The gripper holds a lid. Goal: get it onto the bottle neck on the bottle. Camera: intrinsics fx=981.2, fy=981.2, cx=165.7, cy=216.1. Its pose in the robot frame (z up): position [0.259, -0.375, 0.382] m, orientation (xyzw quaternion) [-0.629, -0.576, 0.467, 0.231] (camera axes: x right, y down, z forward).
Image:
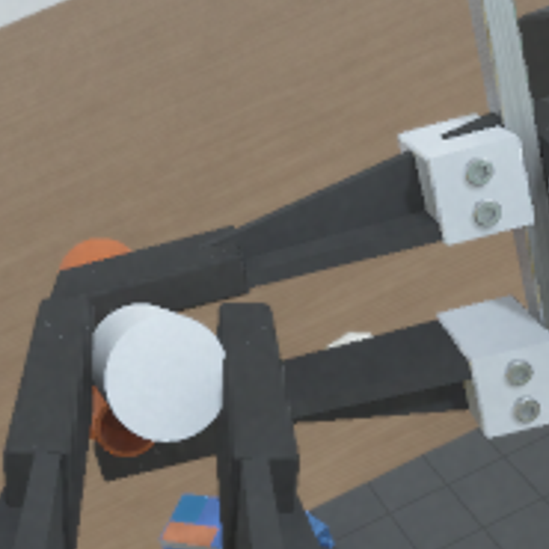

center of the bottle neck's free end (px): x=128, y=426
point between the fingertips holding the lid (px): x=154, y=357
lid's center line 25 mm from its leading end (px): x=166, y=376
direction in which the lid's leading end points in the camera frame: [-0.18, 0.03, 0.98]
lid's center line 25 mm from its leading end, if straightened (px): x=156, y=419
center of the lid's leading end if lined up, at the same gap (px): x=130, y=435
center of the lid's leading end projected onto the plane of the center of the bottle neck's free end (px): x=138, y=349
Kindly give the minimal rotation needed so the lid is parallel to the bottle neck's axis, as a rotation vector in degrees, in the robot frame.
[-2, 12, -8]
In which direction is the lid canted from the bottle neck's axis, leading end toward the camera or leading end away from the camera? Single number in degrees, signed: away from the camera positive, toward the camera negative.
13
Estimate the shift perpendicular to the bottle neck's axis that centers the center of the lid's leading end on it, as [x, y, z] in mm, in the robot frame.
[4.8, -5.6, -12.4]
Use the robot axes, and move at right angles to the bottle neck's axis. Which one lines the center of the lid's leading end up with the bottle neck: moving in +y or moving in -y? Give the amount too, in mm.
-y, 5.6 mm
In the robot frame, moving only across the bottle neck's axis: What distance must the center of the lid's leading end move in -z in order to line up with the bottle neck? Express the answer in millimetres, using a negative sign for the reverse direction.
12.4
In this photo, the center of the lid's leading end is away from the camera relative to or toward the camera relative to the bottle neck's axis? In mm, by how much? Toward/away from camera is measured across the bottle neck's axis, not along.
toward, 13.7 mm
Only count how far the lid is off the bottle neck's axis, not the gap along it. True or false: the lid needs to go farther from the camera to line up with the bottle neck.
True
